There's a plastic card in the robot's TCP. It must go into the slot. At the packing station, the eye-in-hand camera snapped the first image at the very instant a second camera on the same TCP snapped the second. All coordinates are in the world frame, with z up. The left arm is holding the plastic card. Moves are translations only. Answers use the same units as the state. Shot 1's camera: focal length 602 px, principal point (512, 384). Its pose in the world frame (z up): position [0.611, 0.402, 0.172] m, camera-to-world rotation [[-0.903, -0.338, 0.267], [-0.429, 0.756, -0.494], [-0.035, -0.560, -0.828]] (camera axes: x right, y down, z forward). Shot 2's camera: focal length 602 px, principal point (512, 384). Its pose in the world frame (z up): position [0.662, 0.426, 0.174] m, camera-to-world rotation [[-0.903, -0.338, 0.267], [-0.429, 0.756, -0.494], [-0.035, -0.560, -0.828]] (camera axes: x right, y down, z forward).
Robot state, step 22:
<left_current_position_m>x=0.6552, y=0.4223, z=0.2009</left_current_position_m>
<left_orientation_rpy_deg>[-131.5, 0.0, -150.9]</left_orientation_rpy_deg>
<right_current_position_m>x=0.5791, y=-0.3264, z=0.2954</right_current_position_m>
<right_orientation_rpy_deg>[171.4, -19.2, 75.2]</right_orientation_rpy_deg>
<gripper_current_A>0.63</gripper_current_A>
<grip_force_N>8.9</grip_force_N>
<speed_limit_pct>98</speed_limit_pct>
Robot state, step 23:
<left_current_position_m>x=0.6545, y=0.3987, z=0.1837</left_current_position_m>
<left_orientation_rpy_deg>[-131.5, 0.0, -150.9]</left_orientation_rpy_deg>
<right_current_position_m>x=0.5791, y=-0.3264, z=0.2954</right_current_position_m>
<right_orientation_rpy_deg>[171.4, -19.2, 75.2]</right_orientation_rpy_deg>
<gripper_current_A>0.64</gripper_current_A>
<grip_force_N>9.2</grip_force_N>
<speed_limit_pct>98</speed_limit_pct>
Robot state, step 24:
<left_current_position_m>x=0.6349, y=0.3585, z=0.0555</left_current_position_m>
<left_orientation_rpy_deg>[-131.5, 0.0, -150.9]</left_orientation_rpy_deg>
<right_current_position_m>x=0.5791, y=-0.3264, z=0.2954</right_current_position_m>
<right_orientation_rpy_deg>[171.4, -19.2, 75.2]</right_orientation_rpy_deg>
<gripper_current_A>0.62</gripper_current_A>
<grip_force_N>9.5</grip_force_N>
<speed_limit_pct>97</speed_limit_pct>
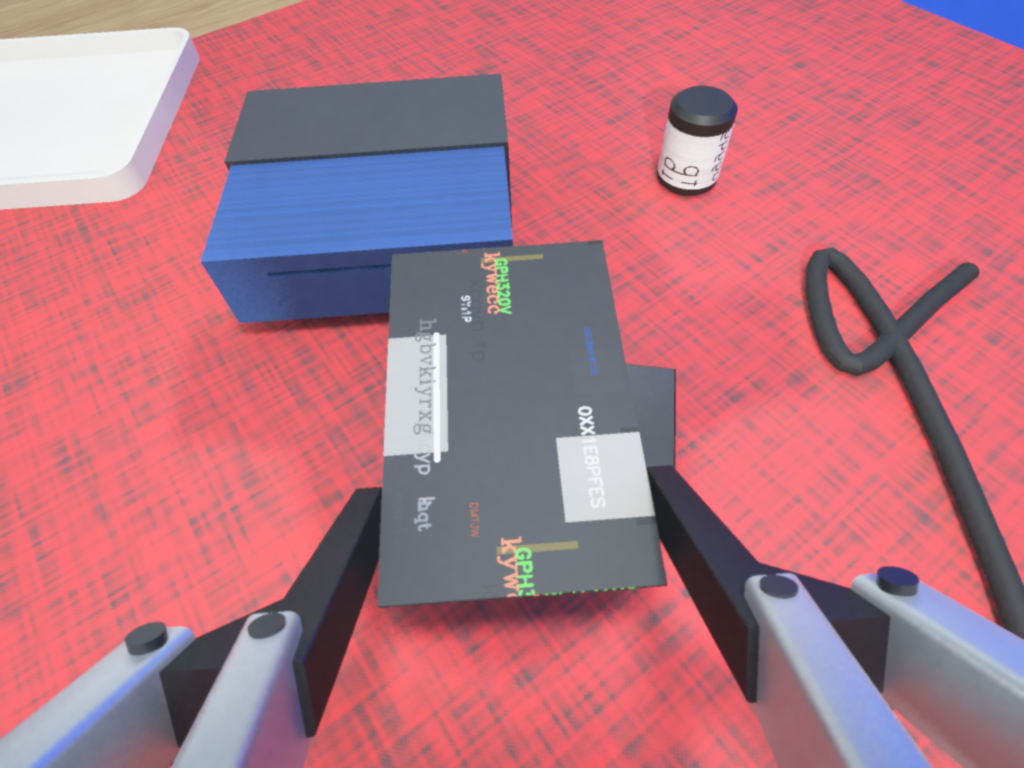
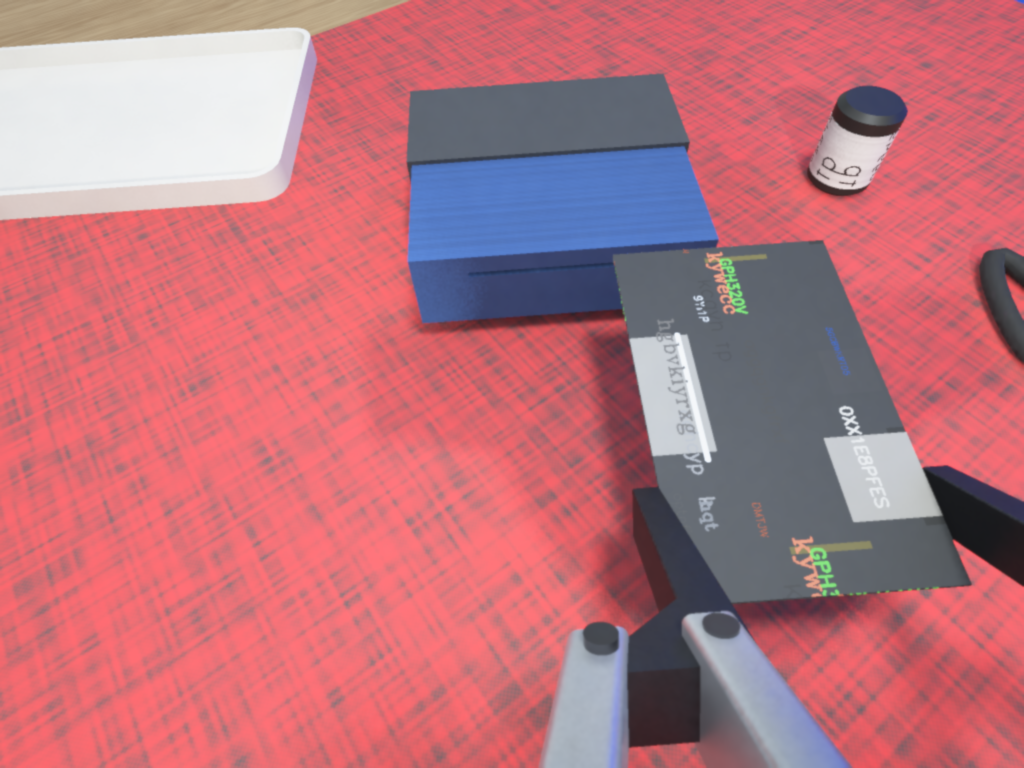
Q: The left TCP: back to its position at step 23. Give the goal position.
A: x=0.6545, y=0.3987, z=0.1837
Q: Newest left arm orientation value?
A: [-131.5, 0.0, -150.9]
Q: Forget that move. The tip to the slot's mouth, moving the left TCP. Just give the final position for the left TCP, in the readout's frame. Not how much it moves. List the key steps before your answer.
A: Now at x=0.6349, y=0.3585, z=0.0555
Move by x=0.0373, y=0.0101, z=-0.0127
x: 0.6349 + 0.0373 = 0.6722
y: 0.3585 + 0.0101 = 0.3686
z: 0.0555 - 0.0127 = 0.0428
Answer: x=0.6722, y=0.3686, z=0.0428
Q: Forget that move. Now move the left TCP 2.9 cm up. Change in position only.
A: x=0.0000, y=0.0000, z=0.0290
